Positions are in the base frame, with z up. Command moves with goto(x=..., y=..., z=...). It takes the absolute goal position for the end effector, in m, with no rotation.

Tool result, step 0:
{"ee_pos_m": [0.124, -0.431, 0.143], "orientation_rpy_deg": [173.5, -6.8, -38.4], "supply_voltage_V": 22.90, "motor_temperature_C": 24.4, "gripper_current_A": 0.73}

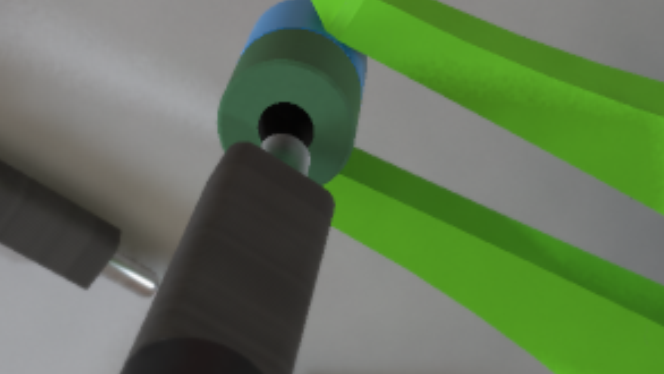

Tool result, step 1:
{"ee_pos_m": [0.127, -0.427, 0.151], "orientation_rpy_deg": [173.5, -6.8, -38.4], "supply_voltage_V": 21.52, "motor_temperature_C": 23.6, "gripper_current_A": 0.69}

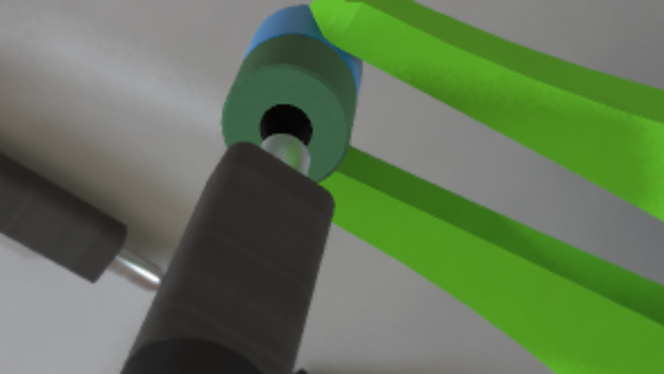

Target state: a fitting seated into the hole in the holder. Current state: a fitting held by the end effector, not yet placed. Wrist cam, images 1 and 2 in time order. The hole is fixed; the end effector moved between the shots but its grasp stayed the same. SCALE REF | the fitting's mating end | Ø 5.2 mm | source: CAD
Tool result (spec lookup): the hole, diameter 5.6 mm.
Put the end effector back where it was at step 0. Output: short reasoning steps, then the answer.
Now at [0.127, -0.427, 0.151]
Move by [-0.003, -0.004, -0.008]
x: 0.127 - 0.003 = 0.124
y: -0.427 - 0.004 = -0.431
z: 0.151 - 0.008 = 0.143
So: goto(x=0.124, y=-0.431, z=0.143)
